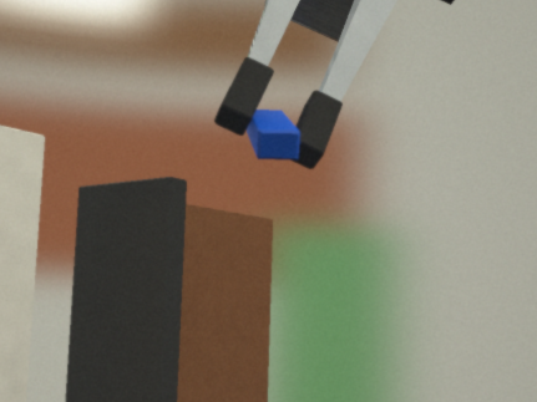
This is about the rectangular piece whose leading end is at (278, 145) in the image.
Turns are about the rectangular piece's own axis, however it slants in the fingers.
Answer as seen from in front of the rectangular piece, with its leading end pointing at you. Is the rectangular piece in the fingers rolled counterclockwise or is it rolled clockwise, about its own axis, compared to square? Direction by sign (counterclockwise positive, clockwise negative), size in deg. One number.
23
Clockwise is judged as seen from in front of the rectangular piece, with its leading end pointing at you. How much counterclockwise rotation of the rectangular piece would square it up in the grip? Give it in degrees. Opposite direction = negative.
-23
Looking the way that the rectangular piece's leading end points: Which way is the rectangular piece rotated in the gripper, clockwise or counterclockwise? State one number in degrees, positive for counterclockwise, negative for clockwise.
-23
